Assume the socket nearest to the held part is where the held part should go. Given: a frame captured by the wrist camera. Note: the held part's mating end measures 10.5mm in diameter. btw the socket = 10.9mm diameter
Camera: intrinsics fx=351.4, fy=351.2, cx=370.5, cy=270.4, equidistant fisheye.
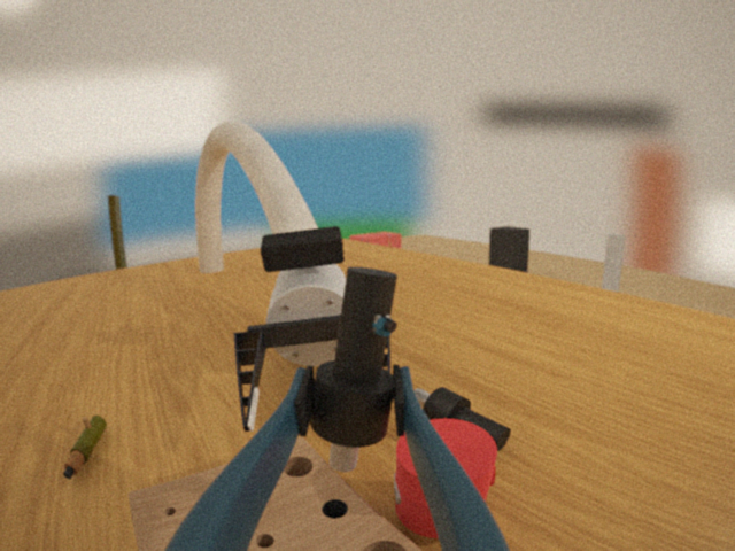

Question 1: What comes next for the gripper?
Swing the held part's upper end 11 degrees left and 4 degrees towards the camera, pivoting on its tip. Shift the held part 5.3 mm left and 1.9 mm away from the camera. Then slide it straight in.

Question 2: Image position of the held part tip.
[342, 464]

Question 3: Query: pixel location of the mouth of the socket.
[334, 508]

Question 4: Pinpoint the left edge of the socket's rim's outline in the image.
[322, 509]

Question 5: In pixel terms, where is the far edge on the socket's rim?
[333, 499]

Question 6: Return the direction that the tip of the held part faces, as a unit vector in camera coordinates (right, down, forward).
[-0.15, 0.98, 0.13]

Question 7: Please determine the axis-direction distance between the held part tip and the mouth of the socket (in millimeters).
30.1

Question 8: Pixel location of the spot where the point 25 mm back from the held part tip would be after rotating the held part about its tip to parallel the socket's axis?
[337, 412]

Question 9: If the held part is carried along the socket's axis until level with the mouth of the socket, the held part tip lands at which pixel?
[347, 510]
